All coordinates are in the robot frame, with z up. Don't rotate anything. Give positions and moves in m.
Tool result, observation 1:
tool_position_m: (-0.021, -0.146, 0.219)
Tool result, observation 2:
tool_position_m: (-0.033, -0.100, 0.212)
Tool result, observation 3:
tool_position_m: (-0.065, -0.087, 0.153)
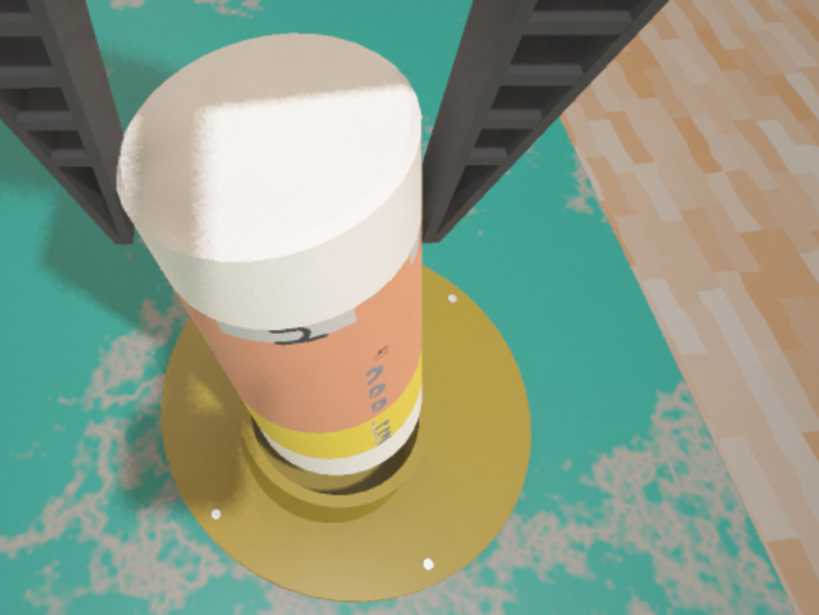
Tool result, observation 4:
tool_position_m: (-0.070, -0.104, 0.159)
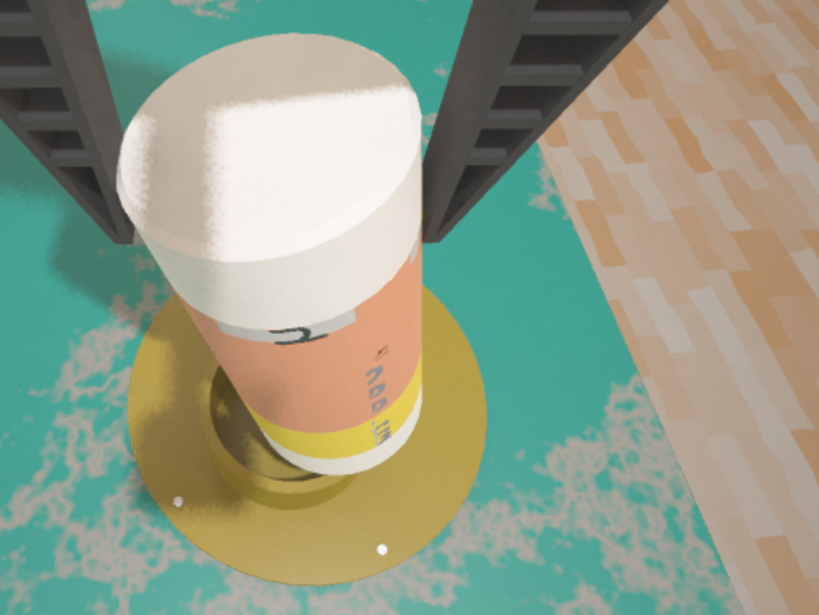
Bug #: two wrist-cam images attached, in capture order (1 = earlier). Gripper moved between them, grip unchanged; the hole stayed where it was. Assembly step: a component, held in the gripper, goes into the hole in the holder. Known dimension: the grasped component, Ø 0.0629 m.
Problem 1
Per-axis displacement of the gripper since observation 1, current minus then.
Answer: (-0.049, 0.042, -0.060)
